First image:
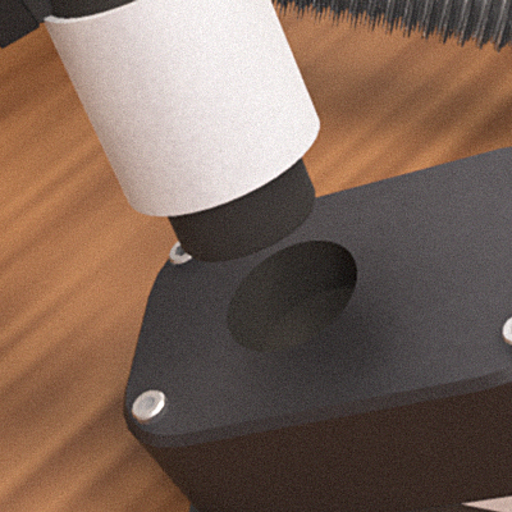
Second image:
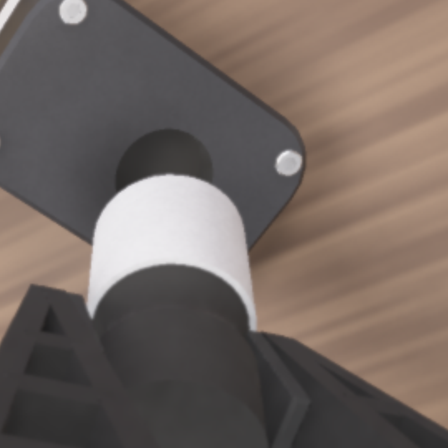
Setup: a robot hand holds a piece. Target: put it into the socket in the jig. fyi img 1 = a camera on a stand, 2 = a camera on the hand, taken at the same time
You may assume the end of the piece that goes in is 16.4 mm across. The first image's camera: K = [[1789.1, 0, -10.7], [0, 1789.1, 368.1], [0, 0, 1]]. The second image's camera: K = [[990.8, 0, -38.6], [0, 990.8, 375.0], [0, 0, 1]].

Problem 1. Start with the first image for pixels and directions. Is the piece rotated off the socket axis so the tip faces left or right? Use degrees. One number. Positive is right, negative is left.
-10.5

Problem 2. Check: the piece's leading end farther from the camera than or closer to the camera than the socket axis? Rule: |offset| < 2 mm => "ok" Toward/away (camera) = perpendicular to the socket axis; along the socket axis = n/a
Farther

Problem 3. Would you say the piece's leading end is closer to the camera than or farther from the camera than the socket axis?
Farther

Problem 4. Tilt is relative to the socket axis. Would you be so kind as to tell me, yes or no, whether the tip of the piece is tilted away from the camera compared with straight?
No

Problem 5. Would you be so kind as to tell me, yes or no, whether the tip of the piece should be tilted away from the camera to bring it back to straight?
Yes
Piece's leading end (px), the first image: (249, 223)
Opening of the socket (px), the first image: (290, 295)
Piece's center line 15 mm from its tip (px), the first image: (200, 110)
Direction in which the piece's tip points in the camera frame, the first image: [0.43, 0.80, 0.43]
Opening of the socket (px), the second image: (164, 178)
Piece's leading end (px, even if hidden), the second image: (167, 216)
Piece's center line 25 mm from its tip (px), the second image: (169, 299)
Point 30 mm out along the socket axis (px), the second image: (208, 233)
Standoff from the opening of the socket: 9 mm
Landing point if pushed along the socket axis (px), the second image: (156, 200)
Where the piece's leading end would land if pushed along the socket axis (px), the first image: (285, 273)

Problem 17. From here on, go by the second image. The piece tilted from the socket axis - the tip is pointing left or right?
Right

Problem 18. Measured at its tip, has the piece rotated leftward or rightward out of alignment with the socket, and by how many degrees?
Rightward, 10.6°
